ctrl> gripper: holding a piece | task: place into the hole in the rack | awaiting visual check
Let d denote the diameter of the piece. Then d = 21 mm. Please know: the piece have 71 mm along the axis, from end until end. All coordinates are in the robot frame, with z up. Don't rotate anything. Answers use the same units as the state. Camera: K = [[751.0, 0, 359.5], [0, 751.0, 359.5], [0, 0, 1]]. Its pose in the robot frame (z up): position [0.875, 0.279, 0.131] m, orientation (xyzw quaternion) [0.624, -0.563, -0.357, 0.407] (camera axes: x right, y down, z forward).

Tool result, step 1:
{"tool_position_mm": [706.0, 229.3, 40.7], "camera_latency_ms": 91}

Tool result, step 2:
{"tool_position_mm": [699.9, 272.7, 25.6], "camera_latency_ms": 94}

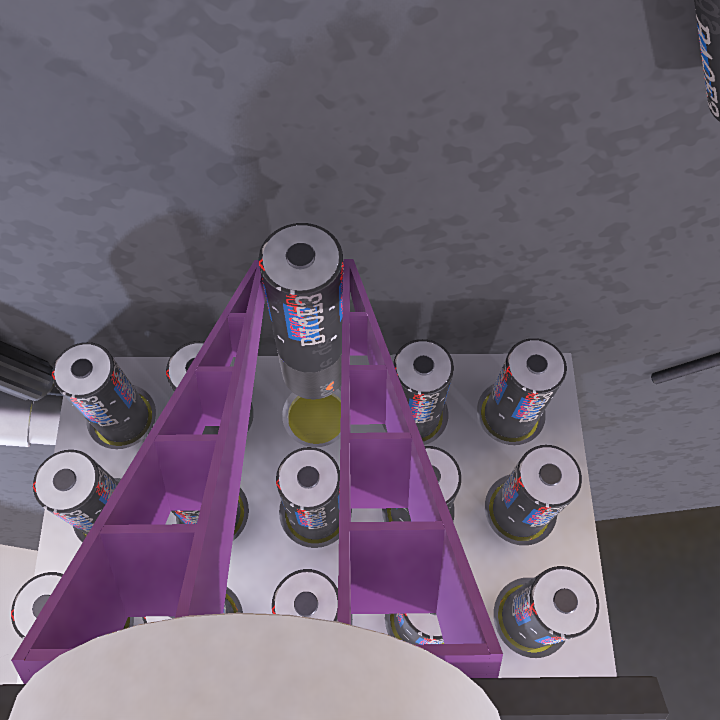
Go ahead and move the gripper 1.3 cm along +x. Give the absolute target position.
[712.9, 272.7, 25.6]
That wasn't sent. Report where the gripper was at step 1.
[706.0, 229.3, 40.7]
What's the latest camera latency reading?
94 ms
